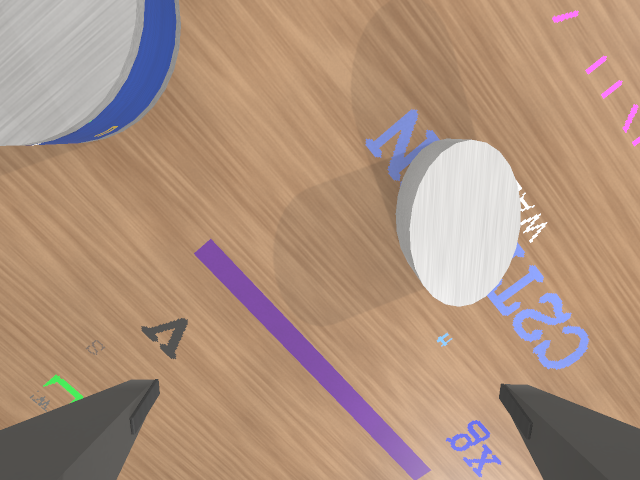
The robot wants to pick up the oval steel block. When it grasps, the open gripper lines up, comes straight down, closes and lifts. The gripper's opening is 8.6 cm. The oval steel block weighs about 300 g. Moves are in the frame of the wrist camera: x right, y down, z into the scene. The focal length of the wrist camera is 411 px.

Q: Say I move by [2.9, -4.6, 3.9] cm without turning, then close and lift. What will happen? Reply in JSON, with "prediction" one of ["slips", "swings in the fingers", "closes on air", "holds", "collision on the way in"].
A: {"prediction": "holds"}

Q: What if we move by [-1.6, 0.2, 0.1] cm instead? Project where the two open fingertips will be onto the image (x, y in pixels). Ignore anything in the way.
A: [97, 393] and [433, 397]
